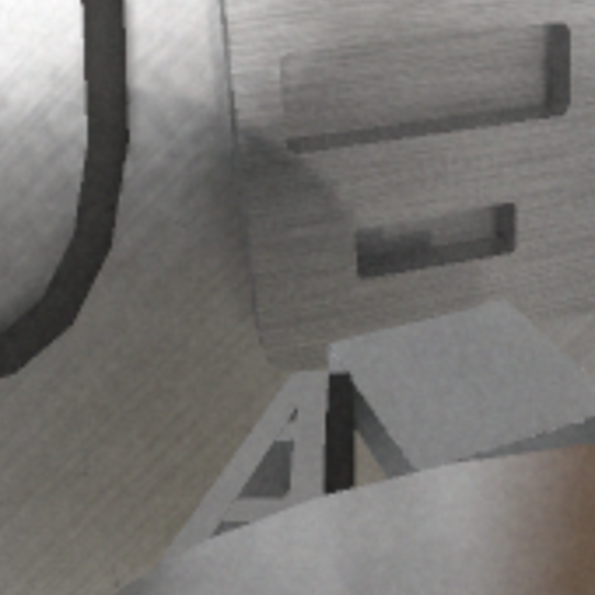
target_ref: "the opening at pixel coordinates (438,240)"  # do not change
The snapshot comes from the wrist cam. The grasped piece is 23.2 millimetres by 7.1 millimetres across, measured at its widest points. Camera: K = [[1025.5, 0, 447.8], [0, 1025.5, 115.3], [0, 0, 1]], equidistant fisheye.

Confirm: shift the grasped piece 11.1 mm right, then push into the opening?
No. Tilt the grasped piece's back end 6° left, pivoting on its leading end. Then make that move, and push it straight in.
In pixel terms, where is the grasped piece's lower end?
(420, 346)
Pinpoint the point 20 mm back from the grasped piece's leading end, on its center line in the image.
(497, 434)
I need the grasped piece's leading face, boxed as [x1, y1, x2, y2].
[326, 298, 507, 394]
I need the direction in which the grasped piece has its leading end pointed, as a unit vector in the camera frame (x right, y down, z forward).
[-0.42, -0.28, 0.86]
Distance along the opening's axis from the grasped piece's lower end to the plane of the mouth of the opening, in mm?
27.4 mm
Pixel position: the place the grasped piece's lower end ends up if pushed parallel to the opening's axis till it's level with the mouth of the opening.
(363, 252)
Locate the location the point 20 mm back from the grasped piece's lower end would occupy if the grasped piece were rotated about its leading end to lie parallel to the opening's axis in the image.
(478, 439)
